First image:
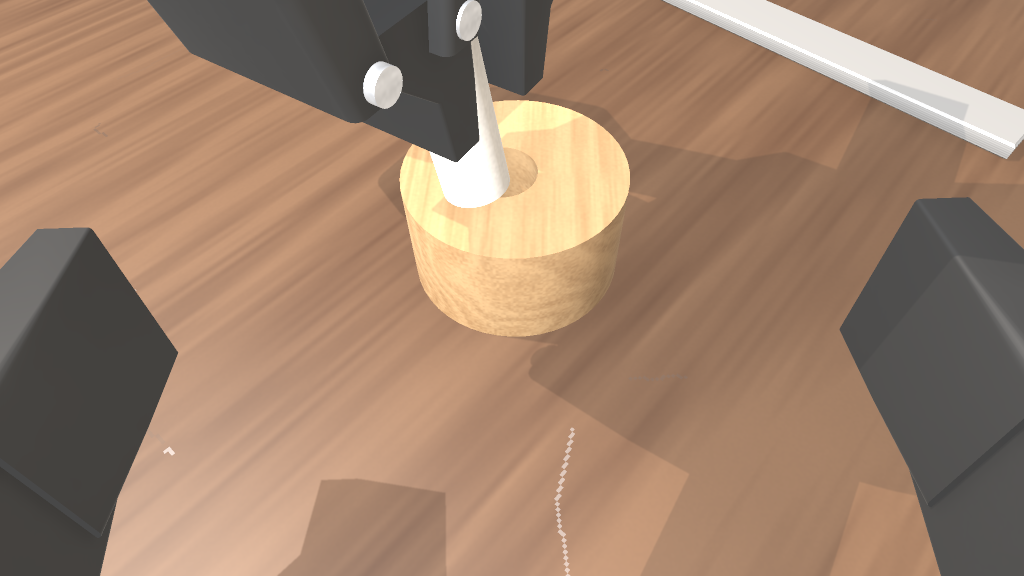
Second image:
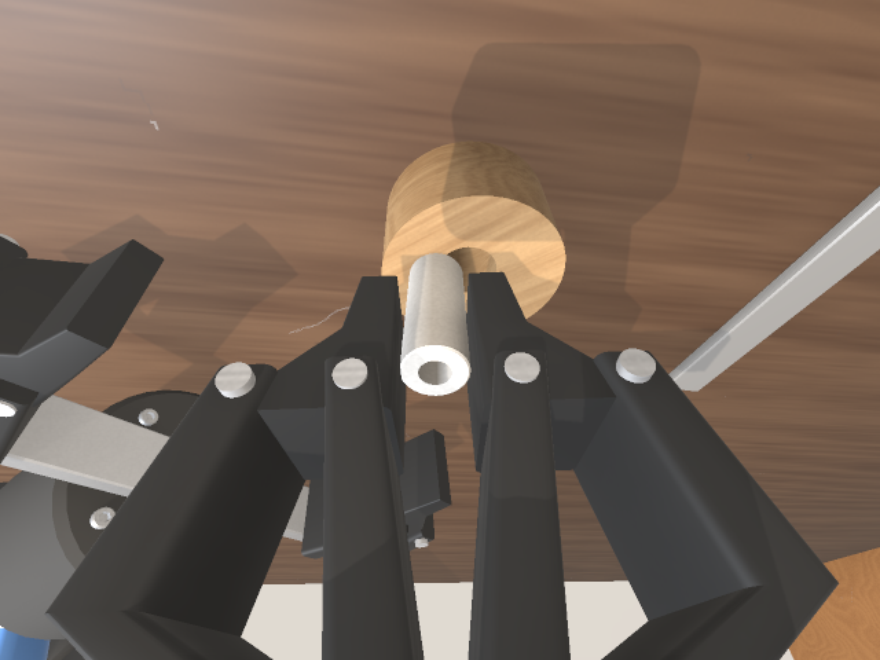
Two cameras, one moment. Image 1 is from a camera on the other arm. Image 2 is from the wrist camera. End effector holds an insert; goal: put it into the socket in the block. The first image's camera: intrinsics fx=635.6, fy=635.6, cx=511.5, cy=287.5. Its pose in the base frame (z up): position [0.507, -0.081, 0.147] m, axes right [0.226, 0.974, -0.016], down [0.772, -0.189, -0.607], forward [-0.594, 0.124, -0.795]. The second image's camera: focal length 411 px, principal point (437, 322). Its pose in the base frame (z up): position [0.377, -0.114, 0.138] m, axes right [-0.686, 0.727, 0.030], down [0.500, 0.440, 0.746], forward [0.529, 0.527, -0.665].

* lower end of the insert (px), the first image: (476, 184)
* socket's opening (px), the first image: (501, 171)
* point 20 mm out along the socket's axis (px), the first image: (497, 80)
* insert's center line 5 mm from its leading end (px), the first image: (470, 162)
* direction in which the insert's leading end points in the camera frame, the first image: [0.17, 0.65, 0.74]
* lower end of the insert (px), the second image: (436, 276)
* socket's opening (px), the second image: (466, 270)
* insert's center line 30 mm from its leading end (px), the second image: (435, 368)
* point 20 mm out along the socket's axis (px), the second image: (474, 335)
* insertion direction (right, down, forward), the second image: [-0.03, -0.75, 0.67]
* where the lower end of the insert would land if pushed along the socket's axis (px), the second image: (435, 270)
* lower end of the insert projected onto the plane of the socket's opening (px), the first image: (477, 193)

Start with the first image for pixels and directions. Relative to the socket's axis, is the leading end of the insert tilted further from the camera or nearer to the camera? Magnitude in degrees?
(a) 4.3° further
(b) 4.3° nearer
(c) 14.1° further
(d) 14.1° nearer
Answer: b

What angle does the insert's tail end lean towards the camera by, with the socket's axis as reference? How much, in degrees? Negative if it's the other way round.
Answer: -4.3

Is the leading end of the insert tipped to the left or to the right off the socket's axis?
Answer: right

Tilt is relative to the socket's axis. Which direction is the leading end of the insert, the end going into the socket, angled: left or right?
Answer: right

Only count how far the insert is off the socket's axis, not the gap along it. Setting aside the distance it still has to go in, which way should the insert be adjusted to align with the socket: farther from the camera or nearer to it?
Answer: Farther

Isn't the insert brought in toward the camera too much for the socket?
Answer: Yes
